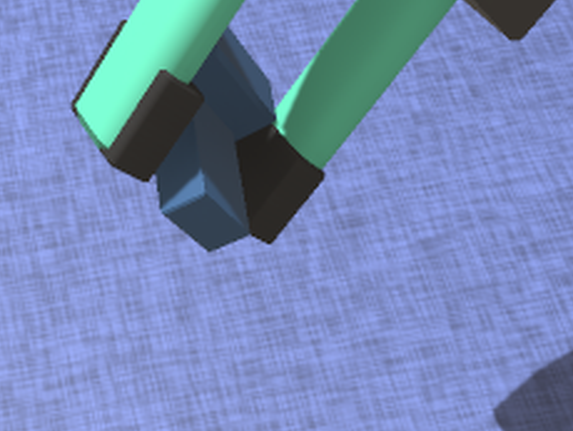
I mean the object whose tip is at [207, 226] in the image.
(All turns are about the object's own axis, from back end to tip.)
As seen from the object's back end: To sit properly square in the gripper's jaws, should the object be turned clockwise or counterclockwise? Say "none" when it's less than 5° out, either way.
Clockwise
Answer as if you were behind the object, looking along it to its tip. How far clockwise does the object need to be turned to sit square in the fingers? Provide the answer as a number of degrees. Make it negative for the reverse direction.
13.0
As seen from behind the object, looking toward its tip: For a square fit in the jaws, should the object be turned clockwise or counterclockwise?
Clockwise
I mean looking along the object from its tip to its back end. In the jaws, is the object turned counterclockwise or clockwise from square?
Clockwise
